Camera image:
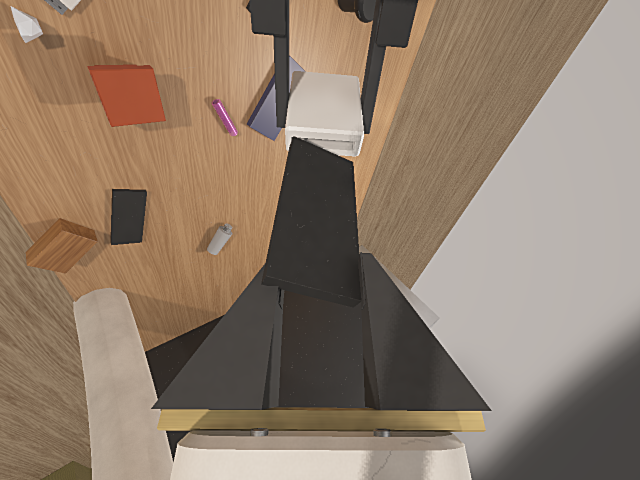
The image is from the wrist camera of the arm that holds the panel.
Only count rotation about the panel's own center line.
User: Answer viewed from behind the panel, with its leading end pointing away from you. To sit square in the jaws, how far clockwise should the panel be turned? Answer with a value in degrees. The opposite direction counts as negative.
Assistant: -25

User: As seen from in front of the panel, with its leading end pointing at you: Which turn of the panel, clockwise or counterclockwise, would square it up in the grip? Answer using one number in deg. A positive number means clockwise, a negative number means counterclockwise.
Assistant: 25

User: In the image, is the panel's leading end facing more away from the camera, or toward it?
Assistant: Away
